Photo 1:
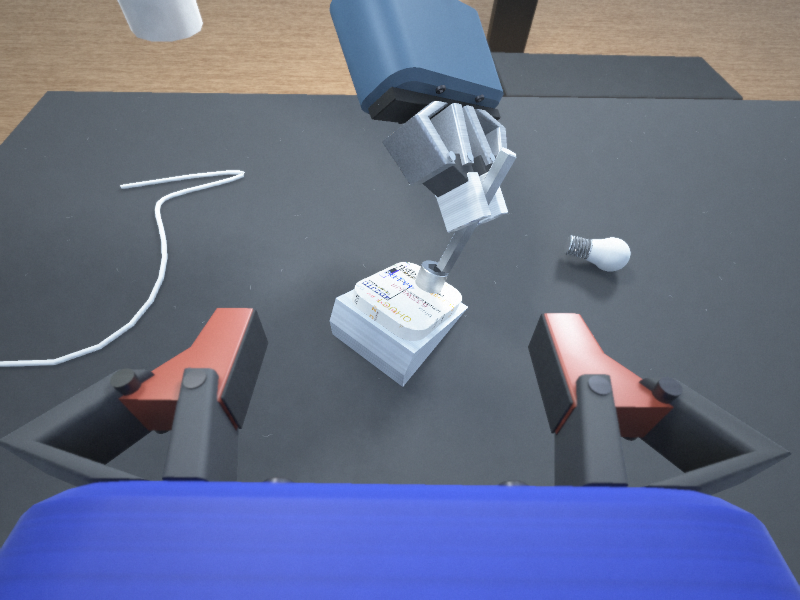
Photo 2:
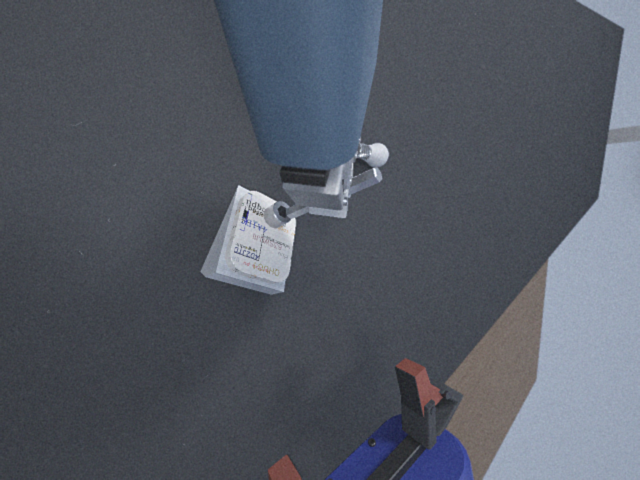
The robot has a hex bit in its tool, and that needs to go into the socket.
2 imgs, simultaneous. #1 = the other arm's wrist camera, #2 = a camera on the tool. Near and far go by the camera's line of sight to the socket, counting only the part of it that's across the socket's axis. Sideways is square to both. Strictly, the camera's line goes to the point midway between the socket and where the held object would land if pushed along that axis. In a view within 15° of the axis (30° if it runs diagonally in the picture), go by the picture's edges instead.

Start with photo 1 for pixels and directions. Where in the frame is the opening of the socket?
(435, 268)

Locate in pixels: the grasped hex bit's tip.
(443, 268)

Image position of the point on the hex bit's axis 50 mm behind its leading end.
(486, 192)

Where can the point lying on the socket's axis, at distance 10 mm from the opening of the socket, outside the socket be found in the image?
(441, 253)

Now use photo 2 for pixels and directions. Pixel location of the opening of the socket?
(283, 211)

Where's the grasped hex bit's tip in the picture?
(289, 213)

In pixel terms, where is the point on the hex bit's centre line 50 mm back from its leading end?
(346, 188)

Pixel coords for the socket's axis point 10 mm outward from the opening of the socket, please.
(291, 206)

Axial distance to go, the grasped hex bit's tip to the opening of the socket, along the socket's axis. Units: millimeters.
2.1 mm

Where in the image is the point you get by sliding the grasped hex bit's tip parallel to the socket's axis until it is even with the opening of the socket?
(287, 214)

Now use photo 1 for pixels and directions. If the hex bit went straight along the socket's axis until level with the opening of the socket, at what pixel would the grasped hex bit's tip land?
(441, 271)

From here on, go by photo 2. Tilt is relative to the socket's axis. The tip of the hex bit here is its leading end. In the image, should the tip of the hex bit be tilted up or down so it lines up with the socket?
down

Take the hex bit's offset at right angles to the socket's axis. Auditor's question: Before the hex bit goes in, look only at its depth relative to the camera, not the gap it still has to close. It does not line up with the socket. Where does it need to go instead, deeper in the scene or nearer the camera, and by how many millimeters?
Nearer the camera, 2.9 mm

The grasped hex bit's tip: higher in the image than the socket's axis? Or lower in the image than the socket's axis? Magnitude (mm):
lower, 3.3 mm

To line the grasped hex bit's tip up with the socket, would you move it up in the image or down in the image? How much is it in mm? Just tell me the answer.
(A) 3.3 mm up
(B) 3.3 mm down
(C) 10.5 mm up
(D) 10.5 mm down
A

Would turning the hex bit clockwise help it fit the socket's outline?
No.

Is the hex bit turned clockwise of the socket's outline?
Yes.

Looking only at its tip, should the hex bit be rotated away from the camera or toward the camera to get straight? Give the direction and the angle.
Away from the camera, 4°

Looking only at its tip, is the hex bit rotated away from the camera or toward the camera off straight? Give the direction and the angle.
Toward the camera, 4°
